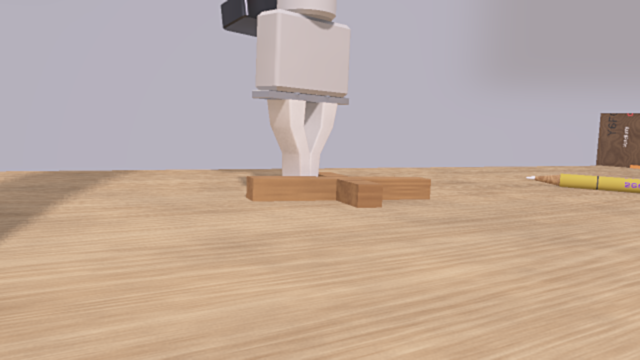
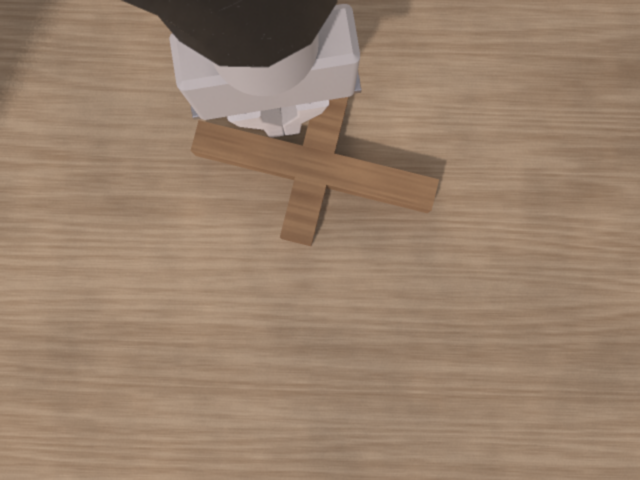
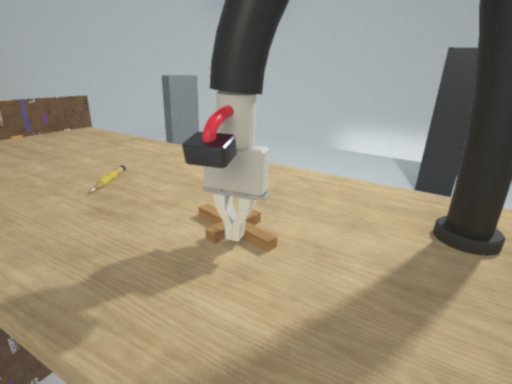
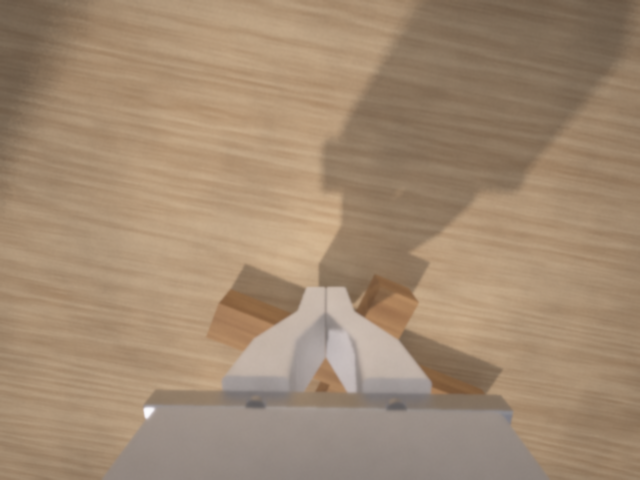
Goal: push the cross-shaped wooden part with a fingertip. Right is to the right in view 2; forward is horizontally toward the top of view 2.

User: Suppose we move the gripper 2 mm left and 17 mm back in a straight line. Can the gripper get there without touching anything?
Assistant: No.
